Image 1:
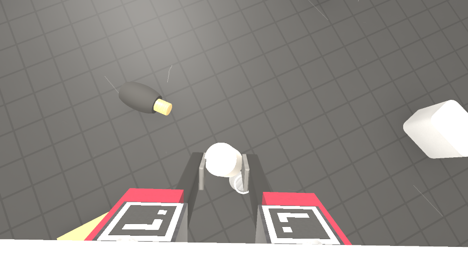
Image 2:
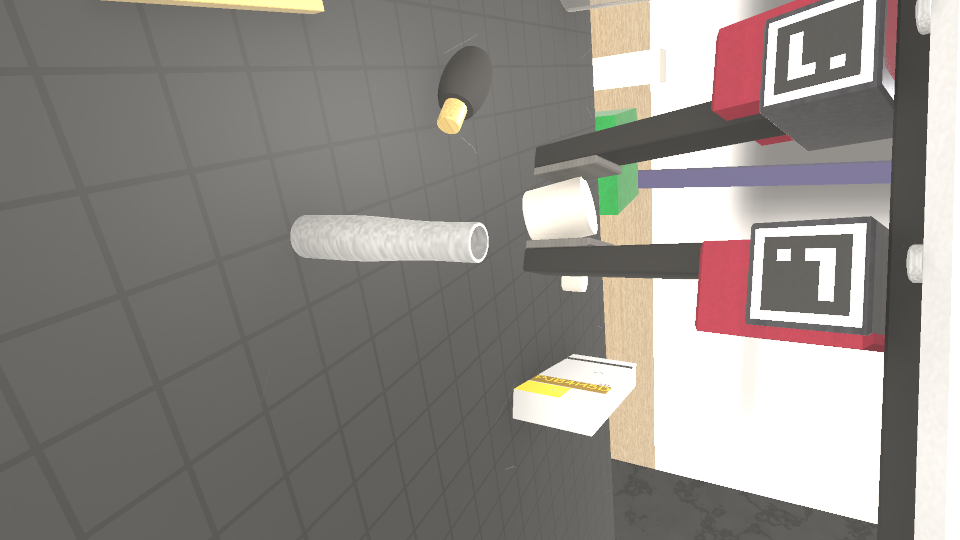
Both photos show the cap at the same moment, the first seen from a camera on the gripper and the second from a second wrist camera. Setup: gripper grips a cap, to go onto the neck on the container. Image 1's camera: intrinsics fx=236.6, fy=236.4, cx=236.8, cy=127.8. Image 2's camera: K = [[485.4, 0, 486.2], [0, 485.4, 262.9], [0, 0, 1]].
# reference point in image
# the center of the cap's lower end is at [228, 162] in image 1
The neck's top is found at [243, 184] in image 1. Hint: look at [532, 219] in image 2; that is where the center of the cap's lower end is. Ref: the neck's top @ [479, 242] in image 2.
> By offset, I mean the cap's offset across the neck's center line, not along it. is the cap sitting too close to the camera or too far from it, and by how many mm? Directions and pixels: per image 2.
too far from the camera, 13.7 mm
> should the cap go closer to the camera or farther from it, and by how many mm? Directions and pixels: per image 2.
closer to the camera, 13.7 mm
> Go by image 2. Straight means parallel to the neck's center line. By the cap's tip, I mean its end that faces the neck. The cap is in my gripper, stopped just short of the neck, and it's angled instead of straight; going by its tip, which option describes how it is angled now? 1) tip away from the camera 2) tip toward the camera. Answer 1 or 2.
2
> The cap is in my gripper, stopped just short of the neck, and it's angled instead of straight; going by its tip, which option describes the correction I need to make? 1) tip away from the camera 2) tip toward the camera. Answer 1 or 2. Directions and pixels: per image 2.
1
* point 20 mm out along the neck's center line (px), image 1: [246, 186]
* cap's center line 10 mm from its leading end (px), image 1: [223, 160]
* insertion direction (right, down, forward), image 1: [-0.05, 0.17, 0.98]
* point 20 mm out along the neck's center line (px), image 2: [547, 245]
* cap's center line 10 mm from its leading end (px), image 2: [566, 210]
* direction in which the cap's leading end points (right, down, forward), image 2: [-0.90, 0.20, 0.39]
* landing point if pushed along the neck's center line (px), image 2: [502, 219]
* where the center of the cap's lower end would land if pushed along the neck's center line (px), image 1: [228, 162]
